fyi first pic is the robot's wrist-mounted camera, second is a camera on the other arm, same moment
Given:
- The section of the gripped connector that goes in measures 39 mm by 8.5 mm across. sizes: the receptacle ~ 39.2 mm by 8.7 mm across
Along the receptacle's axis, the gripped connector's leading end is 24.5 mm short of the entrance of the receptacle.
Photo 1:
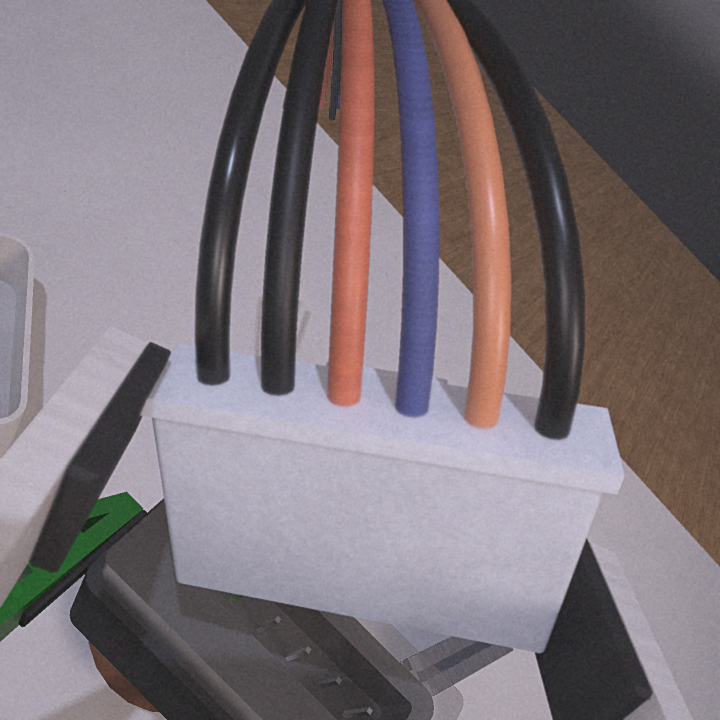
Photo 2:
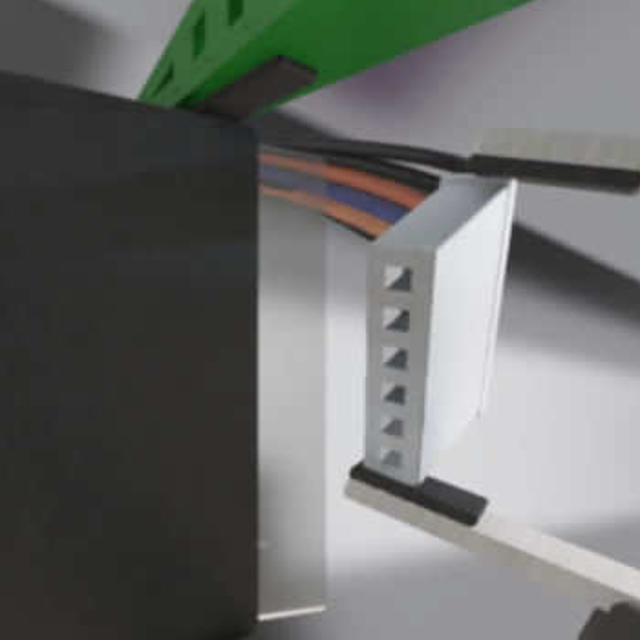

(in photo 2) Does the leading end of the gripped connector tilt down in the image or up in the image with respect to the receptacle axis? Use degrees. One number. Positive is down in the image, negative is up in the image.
31

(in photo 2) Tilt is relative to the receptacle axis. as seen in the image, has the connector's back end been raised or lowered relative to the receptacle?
it's been raised.

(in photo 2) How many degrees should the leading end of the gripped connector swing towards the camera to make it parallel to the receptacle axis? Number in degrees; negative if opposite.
-12

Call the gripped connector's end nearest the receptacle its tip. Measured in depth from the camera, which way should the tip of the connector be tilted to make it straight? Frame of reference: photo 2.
Away from the camera

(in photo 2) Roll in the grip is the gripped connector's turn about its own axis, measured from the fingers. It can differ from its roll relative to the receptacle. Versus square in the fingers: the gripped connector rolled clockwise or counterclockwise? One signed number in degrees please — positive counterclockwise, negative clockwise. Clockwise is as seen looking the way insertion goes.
-8

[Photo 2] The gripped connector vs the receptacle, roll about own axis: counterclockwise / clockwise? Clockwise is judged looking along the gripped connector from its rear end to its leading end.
Counterclockwise
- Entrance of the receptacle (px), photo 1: (296, 633)
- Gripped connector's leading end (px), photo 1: (360, 584)
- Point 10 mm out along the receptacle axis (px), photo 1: (324, 620)
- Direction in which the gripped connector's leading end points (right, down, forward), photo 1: [-0.06, 0.84, 0.54]
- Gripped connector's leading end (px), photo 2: (394, 376)
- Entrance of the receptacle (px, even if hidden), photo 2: (258, 388)
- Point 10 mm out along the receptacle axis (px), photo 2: (317, 389)
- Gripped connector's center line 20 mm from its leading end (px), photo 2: (454, 314)
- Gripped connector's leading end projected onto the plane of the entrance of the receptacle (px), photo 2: (259, 371)
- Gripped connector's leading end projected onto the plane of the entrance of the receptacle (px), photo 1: (284, 622)
